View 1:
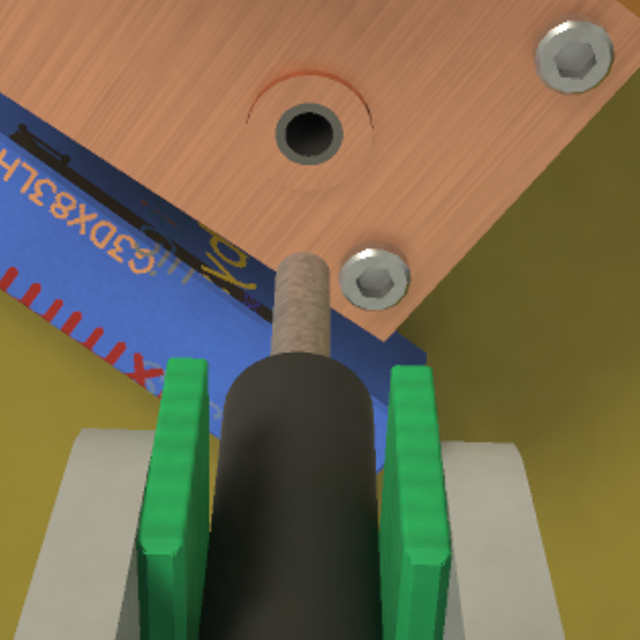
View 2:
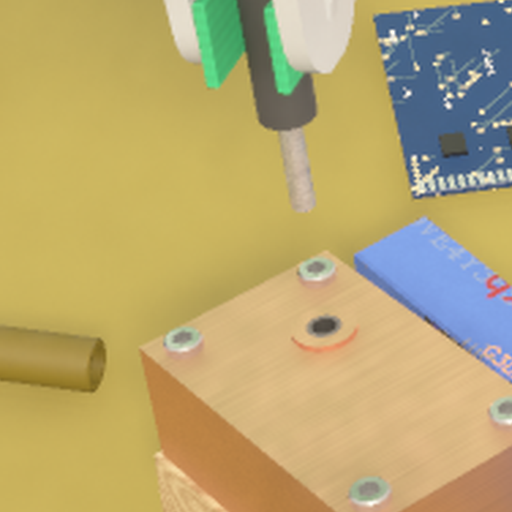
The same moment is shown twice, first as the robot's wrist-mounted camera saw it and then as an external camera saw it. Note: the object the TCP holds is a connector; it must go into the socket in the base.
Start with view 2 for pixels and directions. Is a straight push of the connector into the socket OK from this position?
Yes. It's lined up and straight, so guide it straight in.
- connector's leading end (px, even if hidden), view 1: (303, 271)
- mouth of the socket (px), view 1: (309, 134)
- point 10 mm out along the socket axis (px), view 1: (307, 186)
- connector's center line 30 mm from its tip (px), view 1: (294, 540)
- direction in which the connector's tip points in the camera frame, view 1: [0.05, -0.53, 0.85]
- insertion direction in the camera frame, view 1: [0.05, -0.53, 0.85]
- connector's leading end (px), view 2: (304, 207)
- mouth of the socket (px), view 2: (324, 326)
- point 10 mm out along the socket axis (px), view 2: (315, 277)
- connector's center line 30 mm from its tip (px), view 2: (276, 49)
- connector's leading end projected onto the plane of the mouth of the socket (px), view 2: (324, 326)
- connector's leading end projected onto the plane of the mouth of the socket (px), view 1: (307, 134)
